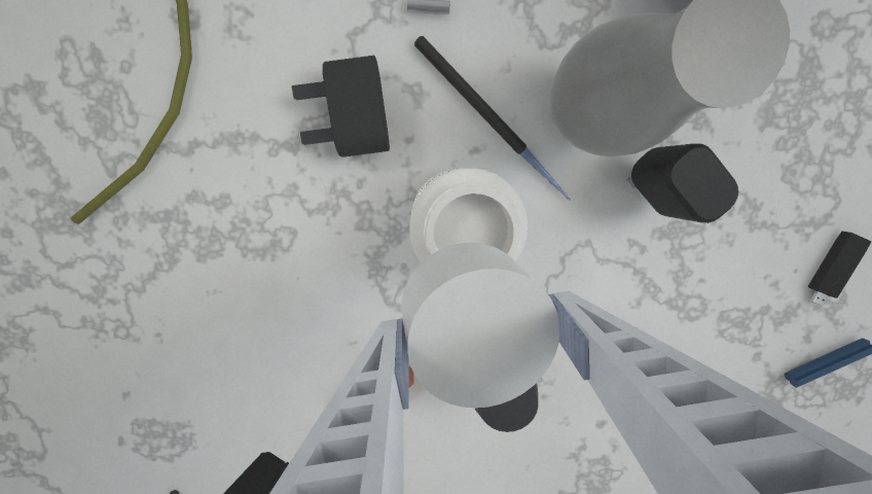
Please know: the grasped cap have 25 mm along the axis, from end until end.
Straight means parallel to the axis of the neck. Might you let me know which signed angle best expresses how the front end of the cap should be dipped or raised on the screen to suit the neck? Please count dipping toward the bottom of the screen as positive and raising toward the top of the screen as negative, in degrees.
+6°

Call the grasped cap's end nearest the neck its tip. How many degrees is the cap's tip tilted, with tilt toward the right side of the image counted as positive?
-6°

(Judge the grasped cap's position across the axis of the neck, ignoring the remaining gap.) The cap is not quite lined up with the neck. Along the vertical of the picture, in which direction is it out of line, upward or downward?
Downward

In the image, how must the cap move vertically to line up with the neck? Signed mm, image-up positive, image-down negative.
+18 mm

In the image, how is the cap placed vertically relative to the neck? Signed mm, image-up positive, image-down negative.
-18 mm

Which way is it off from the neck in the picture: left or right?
Left
